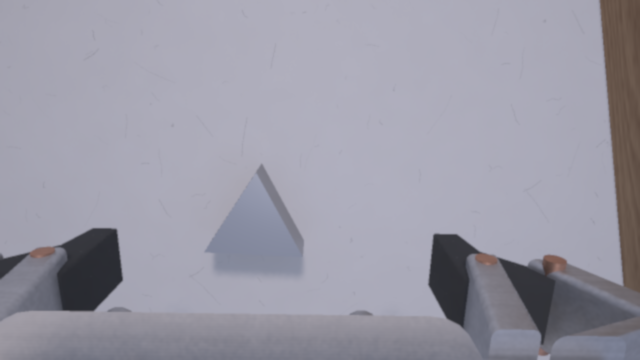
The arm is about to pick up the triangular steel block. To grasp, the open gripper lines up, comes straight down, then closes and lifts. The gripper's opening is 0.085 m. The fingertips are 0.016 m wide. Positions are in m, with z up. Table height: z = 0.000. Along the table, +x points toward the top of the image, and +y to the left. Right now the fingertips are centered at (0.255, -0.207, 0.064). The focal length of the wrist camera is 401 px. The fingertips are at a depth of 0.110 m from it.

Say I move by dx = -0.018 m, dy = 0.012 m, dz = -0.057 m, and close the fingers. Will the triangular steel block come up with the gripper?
Yes
